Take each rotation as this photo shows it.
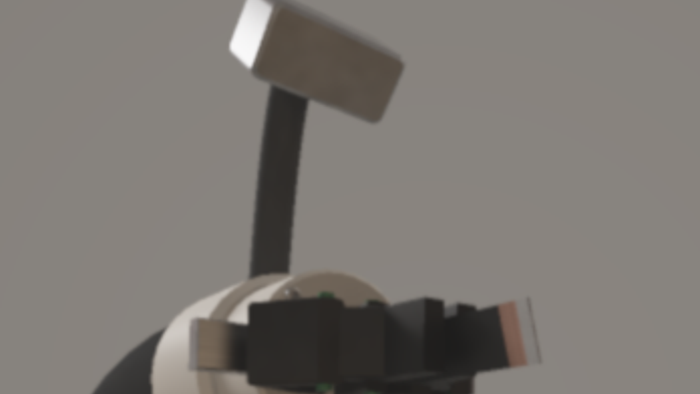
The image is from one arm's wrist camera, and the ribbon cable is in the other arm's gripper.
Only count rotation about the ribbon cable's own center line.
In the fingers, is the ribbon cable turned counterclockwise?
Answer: Yes
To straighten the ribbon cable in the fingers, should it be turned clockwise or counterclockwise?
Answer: Clockwise
